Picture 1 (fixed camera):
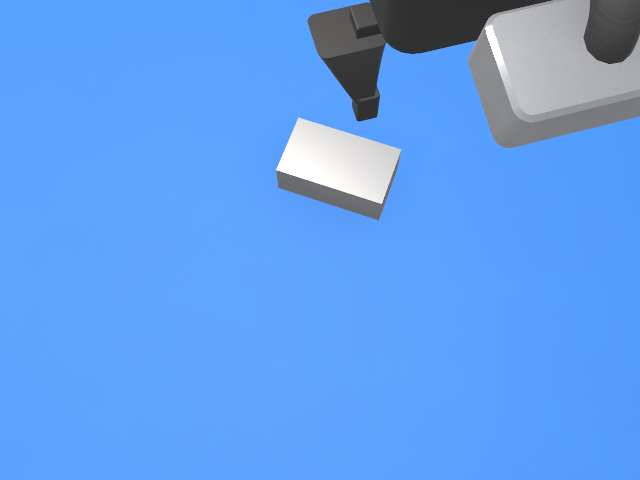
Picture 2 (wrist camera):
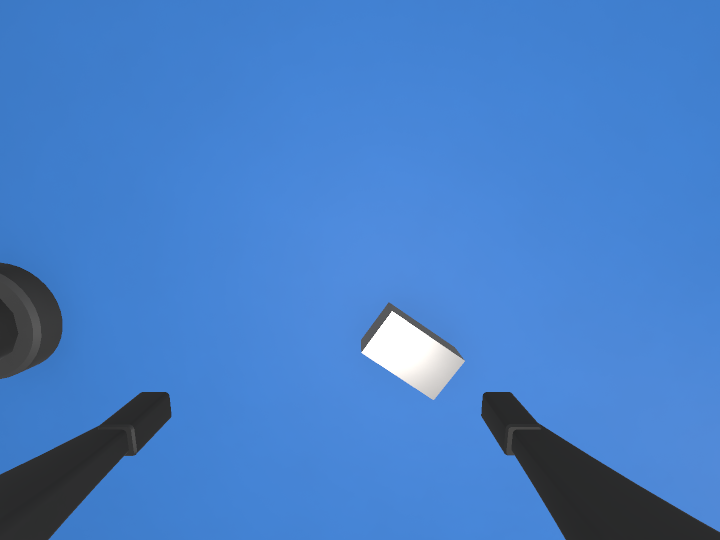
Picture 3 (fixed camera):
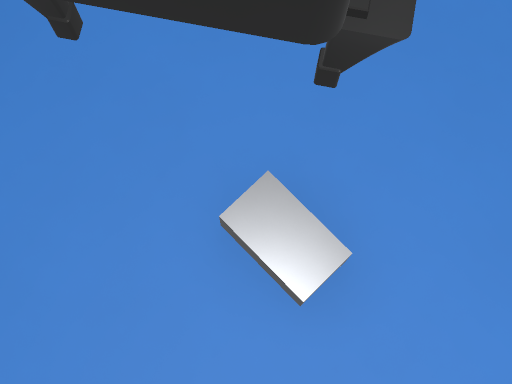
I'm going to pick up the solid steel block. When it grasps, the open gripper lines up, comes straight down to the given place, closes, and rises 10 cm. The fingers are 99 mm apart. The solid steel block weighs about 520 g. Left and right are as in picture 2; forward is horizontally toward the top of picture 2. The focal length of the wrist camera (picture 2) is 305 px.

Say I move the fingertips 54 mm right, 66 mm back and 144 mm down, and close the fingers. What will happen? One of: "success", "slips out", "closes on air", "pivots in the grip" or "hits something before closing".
slips out
